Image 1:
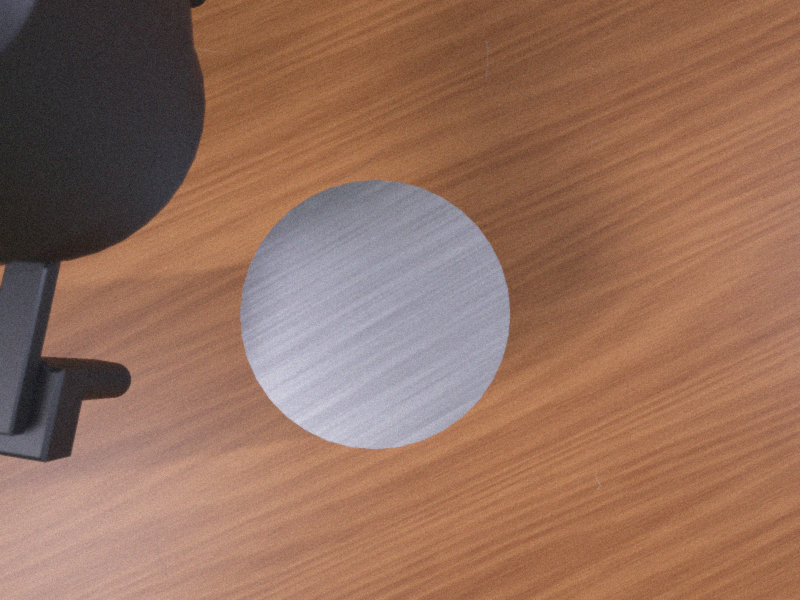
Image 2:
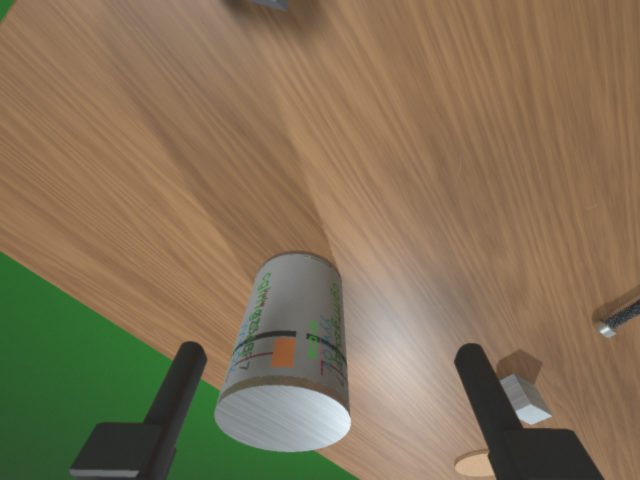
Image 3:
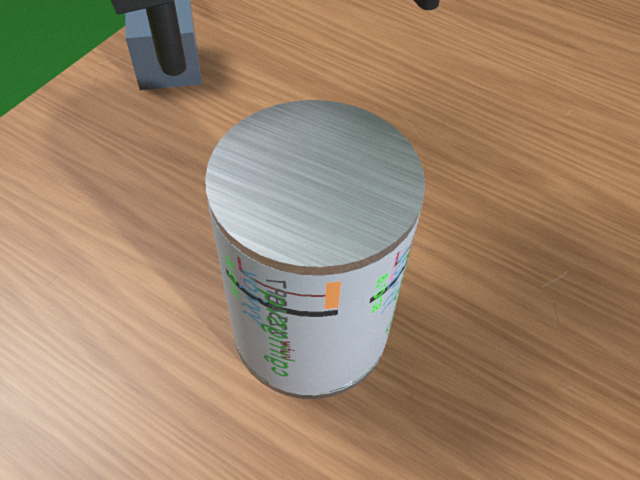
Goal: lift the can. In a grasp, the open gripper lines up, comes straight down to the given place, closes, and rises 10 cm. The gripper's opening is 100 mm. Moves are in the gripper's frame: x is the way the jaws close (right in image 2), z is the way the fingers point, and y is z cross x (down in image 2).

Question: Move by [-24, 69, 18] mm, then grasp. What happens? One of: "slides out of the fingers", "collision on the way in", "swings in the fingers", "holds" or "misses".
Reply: holds

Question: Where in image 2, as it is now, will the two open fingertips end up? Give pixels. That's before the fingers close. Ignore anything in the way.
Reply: [204, 397] and [374, 399]
